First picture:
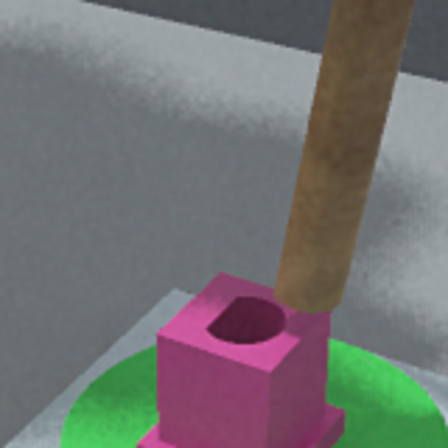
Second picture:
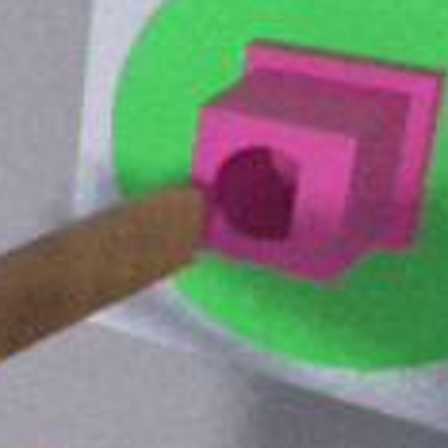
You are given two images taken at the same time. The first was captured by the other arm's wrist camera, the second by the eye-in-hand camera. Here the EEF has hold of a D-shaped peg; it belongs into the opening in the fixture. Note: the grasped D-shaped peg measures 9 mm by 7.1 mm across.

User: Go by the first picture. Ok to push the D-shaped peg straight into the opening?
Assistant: Not yet. Swing the D-shaped peg's back end 8° left and 4° away from the camera, pivoting on its tip. Move the D-shaped peg 7 mm left. Then guide it straight in.
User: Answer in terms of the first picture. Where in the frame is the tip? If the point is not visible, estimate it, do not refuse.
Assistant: (306, 289)
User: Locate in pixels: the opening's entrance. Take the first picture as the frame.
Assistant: (244, 320)
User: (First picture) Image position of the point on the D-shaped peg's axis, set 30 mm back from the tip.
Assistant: (355, 68)
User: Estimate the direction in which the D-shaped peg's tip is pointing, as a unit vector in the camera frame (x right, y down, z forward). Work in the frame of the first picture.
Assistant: [-0.09, 0.68, 0.73]
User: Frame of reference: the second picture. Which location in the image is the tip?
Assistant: (177, 222)
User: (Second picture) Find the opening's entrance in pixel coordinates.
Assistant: (263, 194)
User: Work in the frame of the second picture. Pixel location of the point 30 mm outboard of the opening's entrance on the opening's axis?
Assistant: (130, 298)
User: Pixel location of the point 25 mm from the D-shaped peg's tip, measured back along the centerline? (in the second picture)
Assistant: (25, 295)
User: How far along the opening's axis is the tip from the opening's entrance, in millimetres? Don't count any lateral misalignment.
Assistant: 5 mm
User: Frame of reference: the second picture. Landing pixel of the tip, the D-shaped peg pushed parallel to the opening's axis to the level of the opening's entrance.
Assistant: (196, 208)
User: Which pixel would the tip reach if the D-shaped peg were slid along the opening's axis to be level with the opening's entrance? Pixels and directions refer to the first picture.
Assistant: (304, 321)
